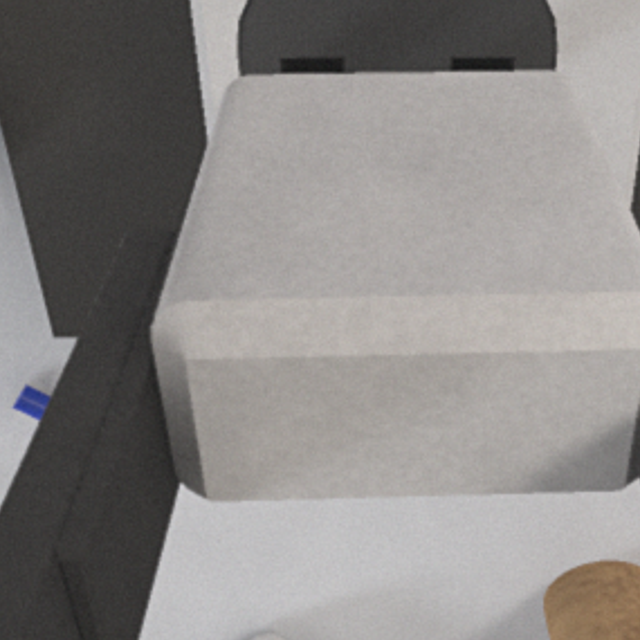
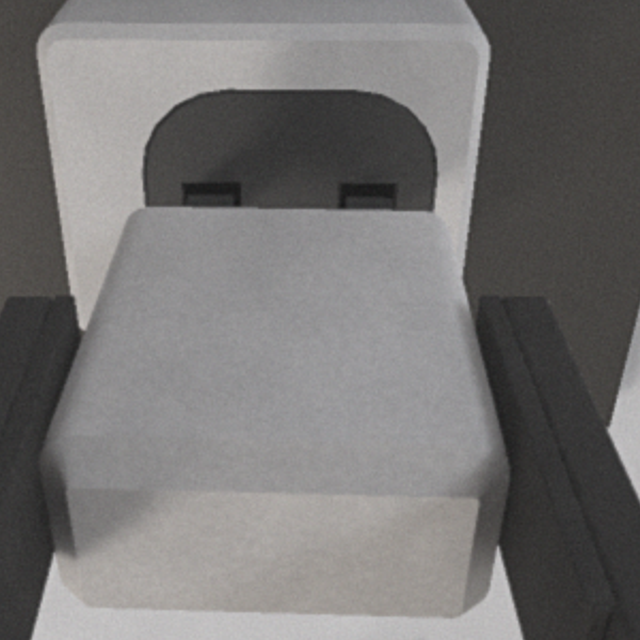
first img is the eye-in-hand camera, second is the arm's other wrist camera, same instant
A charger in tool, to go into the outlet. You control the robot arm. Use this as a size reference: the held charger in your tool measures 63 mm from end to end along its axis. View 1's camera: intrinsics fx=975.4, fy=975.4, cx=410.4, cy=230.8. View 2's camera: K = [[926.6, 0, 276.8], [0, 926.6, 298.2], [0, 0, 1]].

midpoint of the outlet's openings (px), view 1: (397, 79)
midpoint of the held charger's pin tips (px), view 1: (397, 83)
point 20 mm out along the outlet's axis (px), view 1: (397, 150)
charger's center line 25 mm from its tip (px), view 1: (402, 178)
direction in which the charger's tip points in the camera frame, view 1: [-0.04, -0.53, 0.85]
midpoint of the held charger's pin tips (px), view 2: (289, 207)
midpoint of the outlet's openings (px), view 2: (289, 202)
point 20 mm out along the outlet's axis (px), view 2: (289, 274)
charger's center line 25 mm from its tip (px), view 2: (284, 304)
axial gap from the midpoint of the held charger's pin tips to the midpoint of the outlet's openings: 2 mm
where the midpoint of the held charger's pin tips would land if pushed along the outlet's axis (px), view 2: (289, 202)
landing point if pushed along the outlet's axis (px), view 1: (397, 78)
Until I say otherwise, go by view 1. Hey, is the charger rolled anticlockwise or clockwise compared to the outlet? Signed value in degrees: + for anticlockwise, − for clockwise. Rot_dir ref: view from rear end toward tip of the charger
0
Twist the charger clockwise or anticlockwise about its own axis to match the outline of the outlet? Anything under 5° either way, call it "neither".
neither
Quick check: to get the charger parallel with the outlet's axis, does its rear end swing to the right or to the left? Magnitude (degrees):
1° left
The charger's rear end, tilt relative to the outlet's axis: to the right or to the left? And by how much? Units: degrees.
1° right
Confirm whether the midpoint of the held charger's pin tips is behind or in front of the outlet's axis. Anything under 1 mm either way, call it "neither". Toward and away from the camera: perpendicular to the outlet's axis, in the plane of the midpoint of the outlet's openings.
neither
